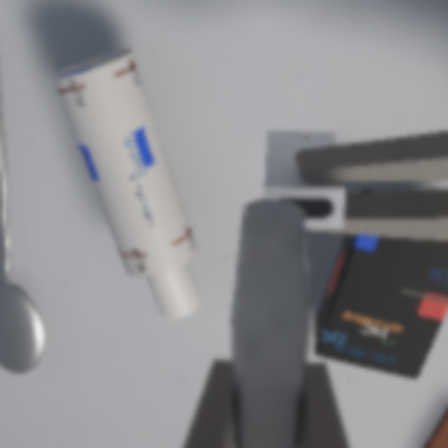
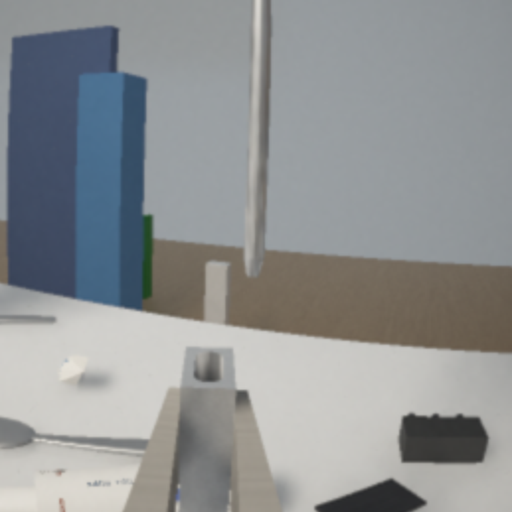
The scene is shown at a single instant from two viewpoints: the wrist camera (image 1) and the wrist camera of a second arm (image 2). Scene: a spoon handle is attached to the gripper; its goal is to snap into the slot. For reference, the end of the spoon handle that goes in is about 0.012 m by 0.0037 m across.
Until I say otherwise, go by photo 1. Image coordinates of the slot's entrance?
(303, 208)

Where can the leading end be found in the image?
(273, 204)

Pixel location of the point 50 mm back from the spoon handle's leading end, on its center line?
(270, 338)

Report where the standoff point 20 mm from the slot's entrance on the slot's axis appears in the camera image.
(306, 247)

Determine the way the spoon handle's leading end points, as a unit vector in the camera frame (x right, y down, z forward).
[0.03, -0.19, 0.98]

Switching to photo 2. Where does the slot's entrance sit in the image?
(208, 366)

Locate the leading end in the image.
(253, 271)

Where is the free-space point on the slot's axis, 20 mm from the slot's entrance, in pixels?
(212, 263)

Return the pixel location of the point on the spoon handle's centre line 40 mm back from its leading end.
(260, 58)

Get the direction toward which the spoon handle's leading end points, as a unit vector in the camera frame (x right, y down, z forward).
[-0.02, 1.00, 0.08]

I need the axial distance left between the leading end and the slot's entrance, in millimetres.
16.8 mm

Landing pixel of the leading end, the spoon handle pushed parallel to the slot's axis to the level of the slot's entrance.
(248, 352)

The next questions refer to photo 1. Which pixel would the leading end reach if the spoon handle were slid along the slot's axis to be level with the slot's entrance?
(274, 174)

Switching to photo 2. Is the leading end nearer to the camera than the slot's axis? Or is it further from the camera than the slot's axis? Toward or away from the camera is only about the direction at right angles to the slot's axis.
further

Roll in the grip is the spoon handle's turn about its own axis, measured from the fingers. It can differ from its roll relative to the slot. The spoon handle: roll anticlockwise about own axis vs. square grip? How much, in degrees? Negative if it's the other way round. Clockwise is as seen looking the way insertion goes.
-4

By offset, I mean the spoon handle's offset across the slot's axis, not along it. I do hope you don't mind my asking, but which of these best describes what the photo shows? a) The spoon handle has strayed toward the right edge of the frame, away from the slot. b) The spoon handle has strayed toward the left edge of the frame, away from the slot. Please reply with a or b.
a

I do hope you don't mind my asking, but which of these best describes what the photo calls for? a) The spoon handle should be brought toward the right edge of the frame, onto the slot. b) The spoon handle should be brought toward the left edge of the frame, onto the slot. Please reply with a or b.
b

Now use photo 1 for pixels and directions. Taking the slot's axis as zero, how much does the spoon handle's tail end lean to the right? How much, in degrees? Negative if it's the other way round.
0
